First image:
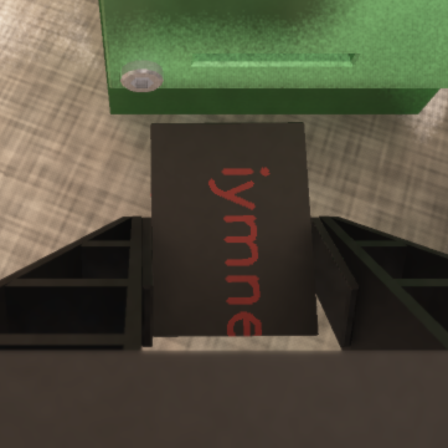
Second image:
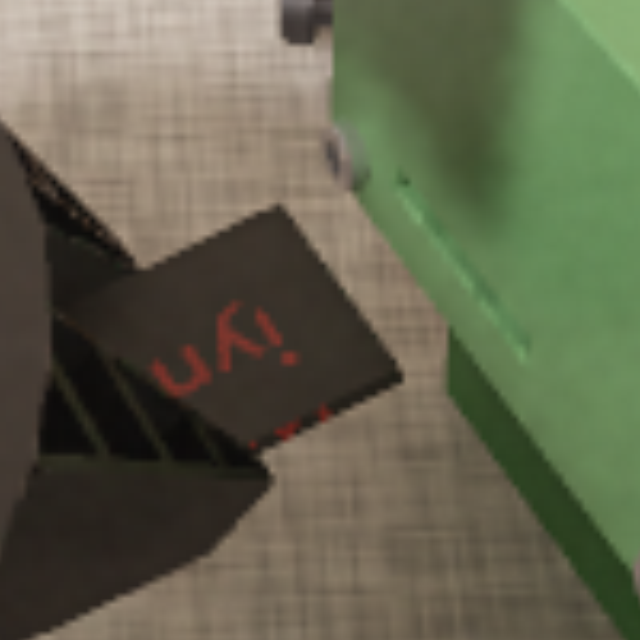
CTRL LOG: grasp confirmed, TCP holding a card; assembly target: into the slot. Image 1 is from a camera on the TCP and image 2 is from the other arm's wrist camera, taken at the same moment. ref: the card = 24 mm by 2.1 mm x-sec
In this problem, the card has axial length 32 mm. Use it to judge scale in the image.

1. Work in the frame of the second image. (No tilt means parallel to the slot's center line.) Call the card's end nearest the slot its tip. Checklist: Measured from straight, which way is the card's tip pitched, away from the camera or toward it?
The tip is pitched 8.3° toward the camera.
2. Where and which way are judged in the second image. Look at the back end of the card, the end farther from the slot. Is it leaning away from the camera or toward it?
Away
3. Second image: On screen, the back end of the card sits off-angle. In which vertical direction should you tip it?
Up
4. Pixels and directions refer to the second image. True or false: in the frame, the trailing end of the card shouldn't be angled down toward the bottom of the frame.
True
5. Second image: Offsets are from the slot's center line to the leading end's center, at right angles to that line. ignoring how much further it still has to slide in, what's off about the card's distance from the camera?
it's too far
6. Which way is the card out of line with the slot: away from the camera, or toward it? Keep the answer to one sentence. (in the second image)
It is out of line away from the camera.
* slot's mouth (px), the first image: [274, 60]
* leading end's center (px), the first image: [226, 124]
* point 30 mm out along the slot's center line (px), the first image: [294, 251]
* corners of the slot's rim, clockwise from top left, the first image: [195, 55], [356, 55], [351, 64], [194, 64]
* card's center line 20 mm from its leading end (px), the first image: [231, 252]
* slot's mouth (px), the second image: [458, 261]
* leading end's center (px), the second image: [341, 289]
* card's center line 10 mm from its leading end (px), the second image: [242, 337]
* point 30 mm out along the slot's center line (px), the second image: [143, 362]
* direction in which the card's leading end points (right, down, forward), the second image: [0.88, -0.45, 0.15]
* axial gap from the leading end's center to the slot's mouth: 7.8 mm
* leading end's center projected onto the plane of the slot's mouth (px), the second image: [417, 264]
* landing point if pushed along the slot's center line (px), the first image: [223, 81]
